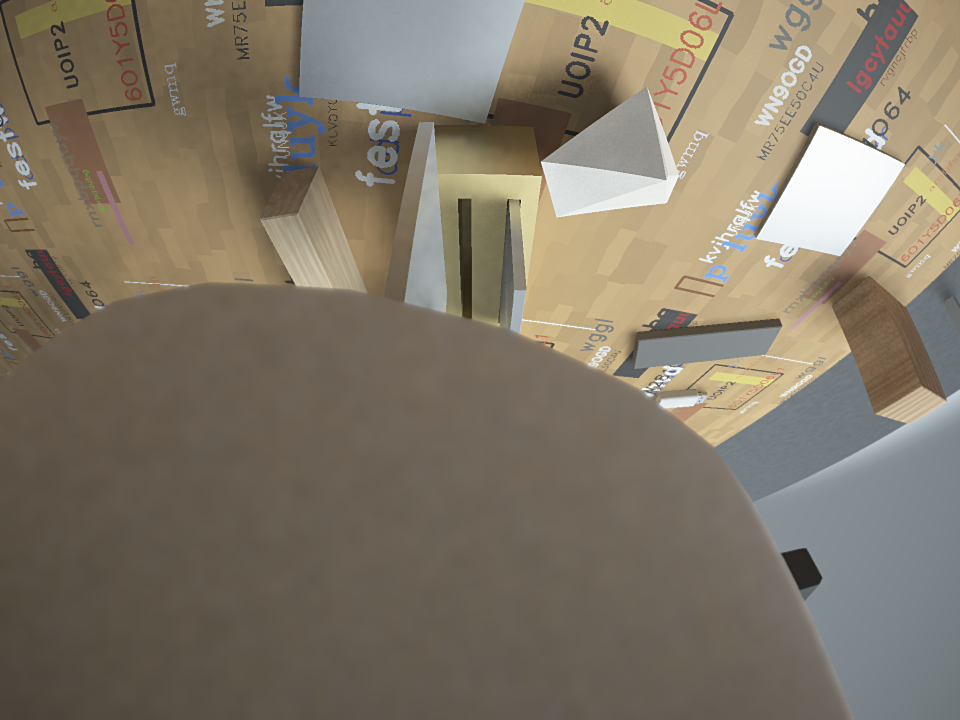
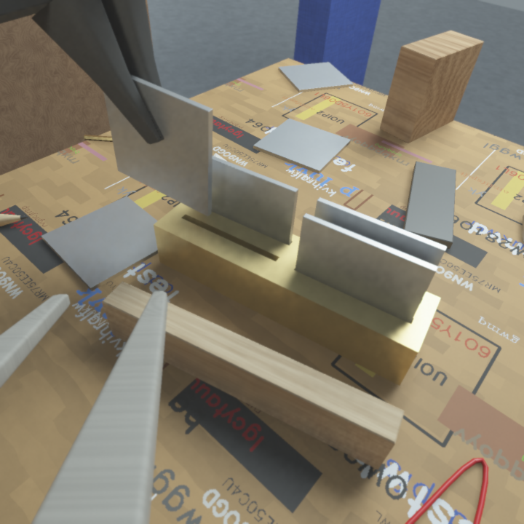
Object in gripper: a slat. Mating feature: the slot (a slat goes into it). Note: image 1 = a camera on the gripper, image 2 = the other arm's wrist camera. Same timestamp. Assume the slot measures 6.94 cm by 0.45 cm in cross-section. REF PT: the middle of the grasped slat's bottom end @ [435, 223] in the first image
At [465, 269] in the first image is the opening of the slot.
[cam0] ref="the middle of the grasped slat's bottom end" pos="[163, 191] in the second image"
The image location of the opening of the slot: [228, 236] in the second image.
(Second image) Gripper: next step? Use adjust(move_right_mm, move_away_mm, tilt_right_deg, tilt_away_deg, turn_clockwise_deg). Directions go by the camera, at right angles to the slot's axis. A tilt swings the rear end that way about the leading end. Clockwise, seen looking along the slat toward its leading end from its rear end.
adjust(36.8, -21.0, -2, 3, 0)
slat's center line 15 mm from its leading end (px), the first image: [430, 262]
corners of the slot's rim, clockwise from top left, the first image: [457, 198], [471, 198], [472, 322], [461, 322]
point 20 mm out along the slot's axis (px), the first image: [464, 310]
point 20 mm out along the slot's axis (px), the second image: [228, 211]
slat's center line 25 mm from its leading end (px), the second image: [159, 156]
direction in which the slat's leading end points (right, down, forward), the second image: [-0.10, 0.67, 0.74]
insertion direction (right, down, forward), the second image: [-0.05, 0.70, 0.71]
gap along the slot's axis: 20.6 mm
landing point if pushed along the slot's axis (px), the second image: [166, 218]
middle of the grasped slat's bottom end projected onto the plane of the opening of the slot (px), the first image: [440, 181]
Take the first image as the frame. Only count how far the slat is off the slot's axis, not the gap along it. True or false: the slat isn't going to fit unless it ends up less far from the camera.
False
